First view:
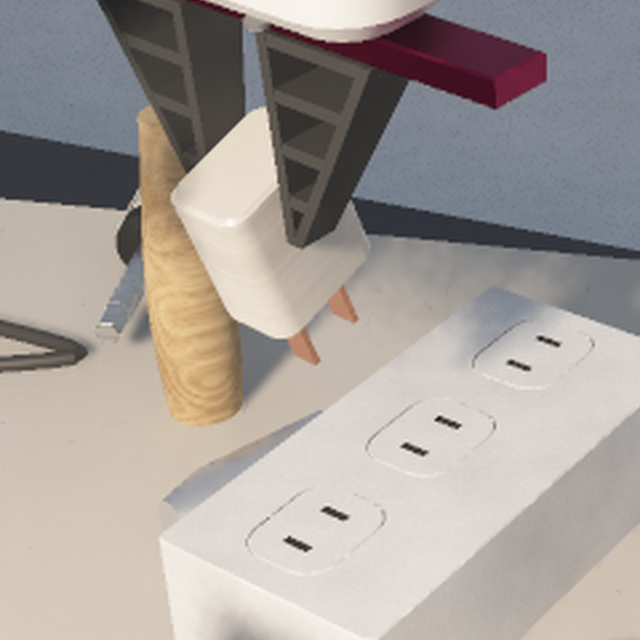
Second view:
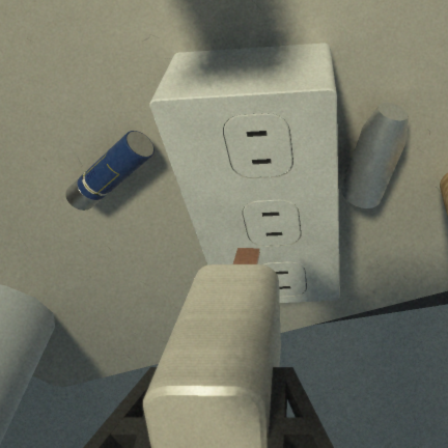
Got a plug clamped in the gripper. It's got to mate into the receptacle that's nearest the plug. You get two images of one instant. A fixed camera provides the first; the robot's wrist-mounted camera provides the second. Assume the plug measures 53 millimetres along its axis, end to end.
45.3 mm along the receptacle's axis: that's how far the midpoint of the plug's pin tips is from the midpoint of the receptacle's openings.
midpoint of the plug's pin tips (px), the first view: (327, 338)
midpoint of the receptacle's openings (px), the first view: (316, 528)
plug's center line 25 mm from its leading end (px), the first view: (290, 260)
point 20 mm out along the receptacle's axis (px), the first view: (308, 455)
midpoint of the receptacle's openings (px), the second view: (259, 148)
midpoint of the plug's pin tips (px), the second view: (250, 268)
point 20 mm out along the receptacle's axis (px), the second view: (254, 186)
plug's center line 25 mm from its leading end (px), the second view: (235, 331)
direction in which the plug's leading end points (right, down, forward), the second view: [0.01, -0.36, 0.93]
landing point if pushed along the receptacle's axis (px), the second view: (260, 166)
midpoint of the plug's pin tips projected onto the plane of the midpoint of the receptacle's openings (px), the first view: (344, 508)
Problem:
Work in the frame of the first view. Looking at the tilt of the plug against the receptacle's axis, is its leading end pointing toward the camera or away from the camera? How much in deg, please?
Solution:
14° away
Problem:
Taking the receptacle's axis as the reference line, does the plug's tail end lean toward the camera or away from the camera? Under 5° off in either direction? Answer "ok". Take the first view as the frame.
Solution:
toward
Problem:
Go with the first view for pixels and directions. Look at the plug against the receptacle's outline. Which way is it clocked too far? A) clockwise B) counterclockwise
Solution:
A
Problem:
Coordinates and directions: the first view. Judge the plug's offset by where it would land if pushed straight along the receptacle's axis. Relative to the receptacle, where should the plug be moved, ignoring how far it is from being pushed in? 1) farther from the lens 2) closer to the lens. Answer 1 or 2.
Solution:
2
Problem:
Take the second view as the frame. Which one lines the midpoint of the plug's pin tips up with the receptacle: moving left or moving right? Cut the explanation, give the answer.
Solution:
left
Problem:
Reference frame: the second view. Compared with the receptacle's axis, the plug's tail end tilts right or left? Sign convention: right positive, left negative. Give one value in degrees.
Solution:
-4
